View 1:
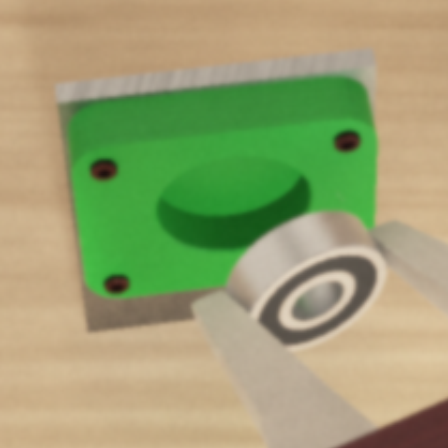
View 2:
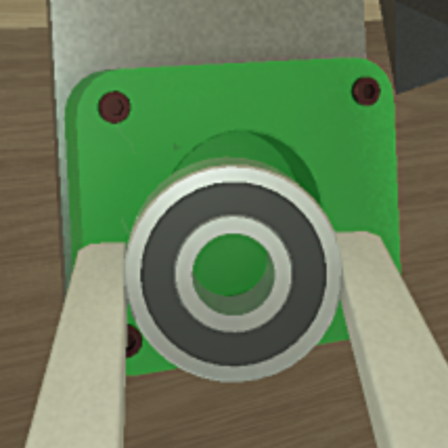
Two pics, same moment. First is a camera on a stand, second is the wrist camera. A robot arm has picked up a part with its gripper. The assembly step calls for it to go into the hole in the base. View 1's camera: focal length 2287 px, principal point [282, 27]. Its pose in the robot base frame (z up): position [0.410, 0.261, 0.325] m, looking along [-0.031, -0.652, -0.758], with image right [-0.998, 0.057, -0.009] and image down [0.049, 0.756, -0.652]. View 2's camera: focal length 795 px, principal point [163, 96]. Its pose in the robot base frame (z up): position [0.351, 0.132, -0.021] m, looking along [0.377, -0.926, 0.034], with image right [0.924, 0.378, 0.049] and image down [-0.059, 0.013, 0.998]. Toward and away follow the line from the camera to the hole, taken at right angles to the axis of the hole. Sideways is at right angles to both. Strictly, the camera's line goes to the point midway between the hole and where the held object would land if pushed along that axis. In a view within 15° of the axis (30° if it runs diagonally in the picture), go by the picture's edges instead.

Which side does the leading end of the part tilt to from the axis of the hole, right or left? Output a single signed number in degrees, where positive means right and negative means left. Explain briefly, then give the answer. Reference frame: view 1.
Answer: Leading end at [296, 265]
10 mm back along its center line: [322, 309]
If it were straight, that would be at [304, 314]
The difference has a component of 18.7 px right
At about 5.97 px/mm, that's 18.7 / 5.97 = 3.1 mm
Its back end leans asin(3.1 / 10) = 18° that way, so its leading end points left
So: -18
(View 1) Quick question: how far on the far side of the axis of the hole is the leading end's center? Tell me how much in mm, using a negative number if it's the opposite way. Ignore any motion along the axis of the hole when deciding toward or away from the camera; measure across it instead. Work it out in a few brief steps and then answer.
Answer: View 1: leading end at [296, 265], hole at [234, 206]
View 2: leading end at [228, 258], hole at [244, 220]
Let g be the gap along the axis, d the offset away from view 1's camera, and s the offset to the right in view 1
s ≈ 8.9 mm
In view 1 it looks 11.6 mm out along the axis: 0.81 g + 0.59 d - 0.01 s = 11.6
In view 2 it looks 5.3 mm across the axis (down is positive): -0.85 d + 0.52 s = 5.3
Solving: g = 15.0 mm, d = -0.8 mm
So: -0.8
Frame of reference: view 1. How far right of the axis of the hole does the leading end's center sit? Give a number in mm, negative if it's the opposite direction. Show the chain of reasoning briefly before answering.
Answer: Leading end at [296, 265], hole at [234, 206]
Gap along the axis ≈ 15.1 mm
Pushed straight in, it lands at [283, 194]
Its miss has a component of 50.9 px right
Scale that way ≈ 5.73 px/mm
Offset = 50.9 / 5.73 = 8.9 mm
So: 8.9
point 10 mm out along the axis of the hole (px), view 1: [241, 252]
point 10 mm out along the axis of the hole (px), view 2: [272, 232]
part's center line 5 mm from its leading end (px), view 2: [231, 267]
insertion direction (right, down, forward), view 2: [-0.30, -0.02, 0.95]
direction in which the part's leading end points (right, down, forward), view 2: [0.01, -0.04, 1.00]
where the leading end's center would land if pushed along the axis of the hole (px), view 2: [190, 236]
